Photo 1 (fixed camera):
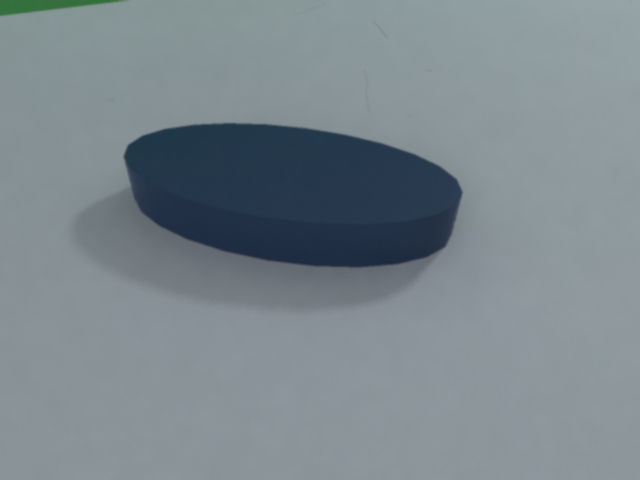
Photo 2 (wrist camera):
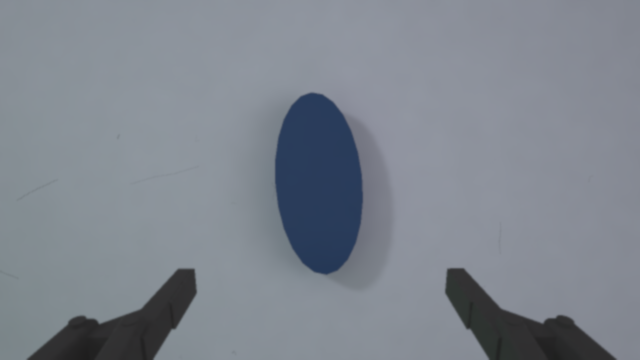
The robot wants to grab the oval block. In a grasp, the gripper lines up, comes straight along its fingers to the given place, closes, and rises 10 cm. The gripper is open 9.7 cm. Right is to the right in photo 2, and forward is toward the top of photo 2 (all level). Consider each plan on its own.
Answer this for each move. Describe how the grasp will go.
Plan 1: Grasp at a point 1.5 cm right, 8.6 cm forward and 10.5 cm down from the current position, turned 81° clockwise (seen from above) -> A finger hits the oval block on the way in.
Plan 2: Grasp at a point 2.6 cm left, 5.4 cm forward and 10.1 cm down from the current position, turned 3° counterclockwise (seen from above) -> A finger hits the oval block on the way in.
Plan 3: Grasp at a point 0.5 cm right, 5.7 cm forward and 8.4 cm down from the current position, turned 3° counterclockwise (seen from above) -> The fingers miss it, and close on air.
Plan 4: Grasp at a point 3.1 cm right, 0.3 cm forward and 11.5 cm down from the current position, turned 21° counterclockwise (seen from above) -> A finger hits the table on the way in.
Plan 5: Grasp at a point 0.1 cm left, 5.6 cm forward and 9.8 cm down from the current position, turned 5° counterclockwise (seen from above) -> It's held firmly, and lifts cleanly.
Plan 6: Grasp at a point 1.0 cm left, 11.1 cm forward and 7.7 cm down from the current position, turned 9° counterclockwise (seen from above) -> The fingers miss it, and close on air.
